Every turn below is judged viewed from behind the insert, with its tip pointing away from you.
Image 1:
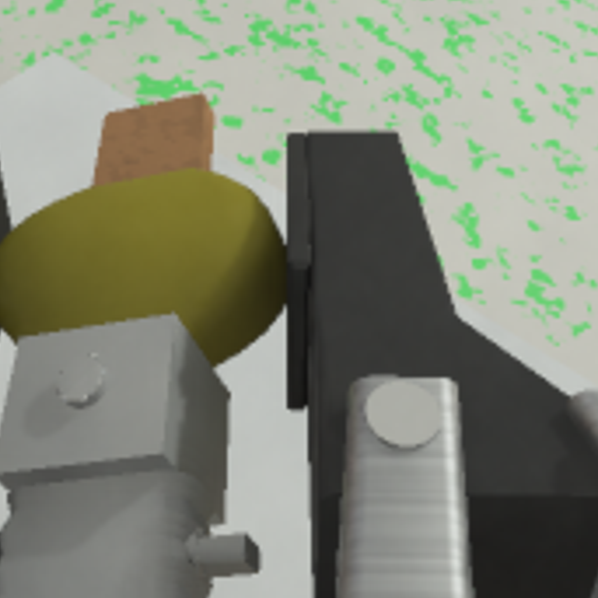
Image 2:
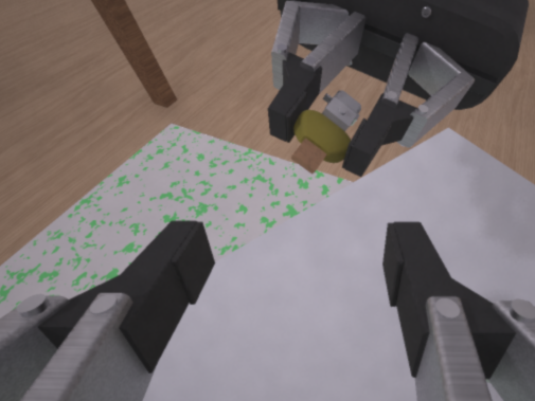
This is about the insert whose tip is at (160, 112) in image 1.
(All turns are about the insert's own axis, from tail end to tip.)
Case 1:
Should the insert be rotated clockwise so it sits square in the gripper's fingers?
yes

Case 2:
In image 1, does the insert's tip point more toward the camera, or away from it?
away
